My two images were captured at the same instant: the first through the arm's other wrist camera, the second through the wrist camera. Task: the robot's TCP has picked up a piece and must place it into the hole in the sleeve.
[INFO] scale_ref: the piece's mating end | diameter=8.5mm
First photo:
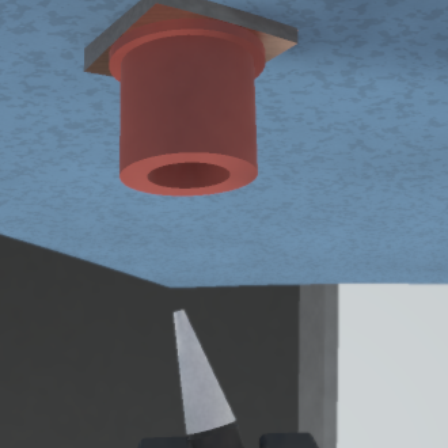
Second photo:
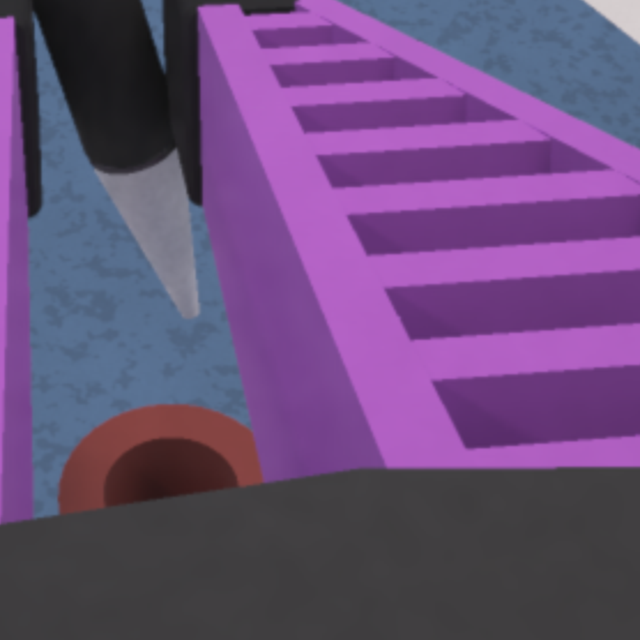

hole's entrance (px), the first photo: [188, 176]
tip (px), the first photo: [178, 311]
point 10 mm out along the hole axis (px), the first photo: [189, 232]
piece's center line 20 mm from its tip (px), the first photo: [211, 426]
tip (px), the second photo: [190, 312]
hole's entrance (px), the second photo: [171, 491]
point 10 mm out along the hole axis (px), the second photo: [170, 425]
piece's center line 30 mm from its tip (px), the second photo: [103, 51]
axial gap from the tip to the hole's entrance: 2.29 cm
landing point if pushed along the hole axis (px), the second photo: [190, 470]
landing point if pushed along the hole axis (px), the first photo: [176, 180]
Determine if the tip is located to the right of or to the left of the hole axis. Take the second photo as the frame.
right
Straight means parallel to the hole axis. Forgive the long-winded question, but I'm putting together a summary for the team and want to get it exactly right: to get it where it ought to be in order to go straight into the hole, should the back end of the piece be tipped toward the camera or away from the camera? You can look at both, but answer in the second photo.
Toward
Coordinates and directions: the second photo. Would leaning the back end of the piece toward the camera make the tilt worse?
No
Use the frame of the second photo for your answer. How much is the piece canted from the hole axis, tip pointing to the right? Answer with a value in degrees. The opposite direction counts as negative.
14.4
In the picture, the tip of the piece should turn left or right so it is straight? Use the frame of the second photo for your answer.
left
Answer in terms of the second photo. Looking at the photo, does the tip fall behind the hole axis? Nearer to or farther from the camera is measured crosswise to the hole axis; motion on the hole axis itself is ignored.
yes
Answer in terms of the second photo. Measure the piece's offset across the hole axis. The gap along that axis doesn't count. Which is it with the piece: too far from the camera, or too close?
Too far from the camera, 2.6 mm.
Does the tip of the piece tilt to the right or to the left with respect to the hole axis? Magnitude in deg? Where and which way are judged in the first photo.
left, 14.0 degrees
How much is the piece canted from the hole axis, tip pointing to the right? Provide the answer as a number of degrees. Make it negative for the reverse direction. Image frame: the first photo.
-14.0
